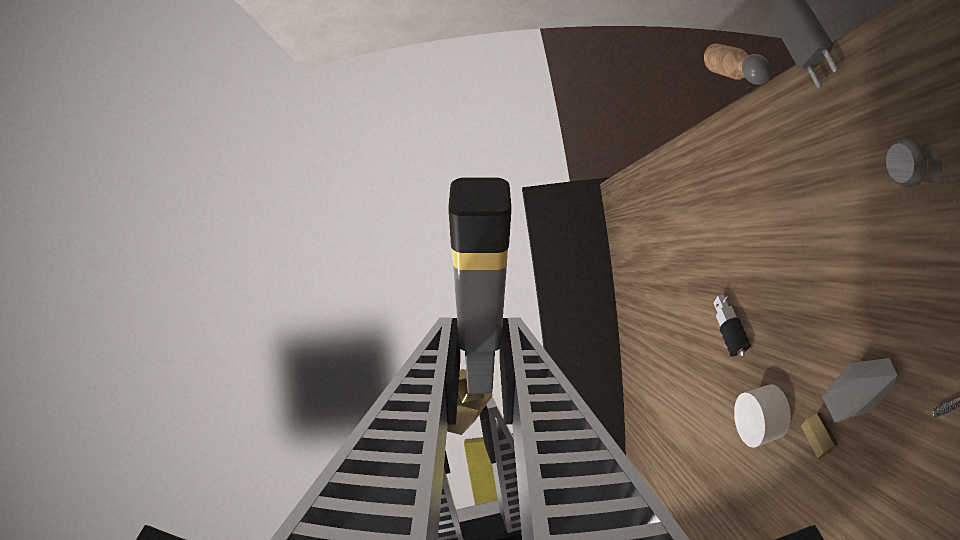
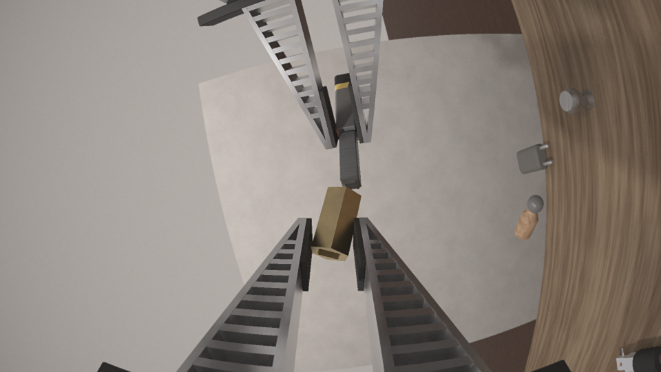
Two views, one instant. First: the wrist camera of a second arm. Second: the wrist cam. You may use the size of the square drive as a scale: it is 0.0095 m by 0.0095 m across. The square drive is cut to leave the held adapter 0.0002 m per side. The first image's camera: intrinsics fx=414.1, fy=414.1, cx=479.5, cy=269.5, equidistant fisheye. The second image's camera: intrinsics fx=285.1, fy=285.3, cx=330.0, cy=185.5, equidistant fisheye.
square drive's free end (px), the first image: [480, 384]
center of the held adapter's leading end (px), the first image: [469, 389]
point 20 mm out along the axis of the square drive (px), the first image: [480, 404]
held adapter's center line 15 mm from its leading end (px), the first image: [461, 403]
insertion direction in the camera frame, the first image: [0.00, -0.67, -0.75]
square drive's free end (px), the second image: [351, 186]
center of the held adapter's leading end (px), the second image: [343, 195]
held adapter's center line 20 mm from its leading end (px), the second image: [334, 232]
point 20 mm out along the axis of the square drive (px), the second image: [352, 221]
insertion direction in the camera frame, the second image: [0.00, -0.83, 0.56]
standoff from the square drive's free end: 5 mm
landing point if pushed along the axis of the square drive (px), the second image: [343, 187]
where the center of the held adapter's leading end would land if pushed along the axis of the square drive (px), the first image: [469, 384]
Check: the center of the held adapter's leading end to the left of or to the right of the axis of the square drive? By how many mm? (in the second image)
4 mm left
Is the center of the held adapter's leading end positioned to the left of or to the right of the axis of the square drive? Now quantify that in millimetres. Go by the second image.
4 mm left
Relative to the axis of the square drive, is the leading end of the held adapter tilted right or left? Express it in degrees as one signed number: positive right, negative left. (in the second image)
14
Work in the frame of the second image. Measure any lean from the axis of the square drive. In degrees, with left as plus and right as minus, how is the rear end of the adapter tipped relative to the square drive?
+14°
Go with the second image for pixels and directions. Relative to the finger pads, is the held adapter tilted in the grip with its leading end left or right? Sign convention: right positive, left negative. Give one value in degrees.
14
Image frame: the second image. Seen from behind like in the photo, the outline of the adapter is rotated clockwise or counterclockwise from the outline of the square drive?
clockwise
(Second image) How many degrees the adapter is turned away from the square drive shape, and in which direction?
21° clockwise
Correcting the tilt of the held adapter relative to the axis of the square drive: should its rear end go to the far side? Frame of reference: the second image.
no
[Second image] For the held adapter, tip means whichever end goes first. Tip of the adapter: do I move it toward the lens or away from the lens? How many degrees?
Away from the lens, 3°
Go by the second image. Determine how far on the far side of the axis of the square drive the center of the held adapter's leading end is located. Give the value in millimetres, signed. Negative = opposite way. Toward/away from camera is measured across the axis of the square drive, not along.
1
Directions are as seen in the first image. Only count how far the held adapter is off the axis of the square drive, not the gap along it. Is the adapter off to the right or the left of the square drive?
It's off to the left.
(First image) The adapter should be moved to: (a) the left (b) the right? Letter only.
b
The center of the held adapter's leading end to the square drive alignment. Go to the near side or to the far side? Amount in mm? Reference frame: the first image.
0 mm
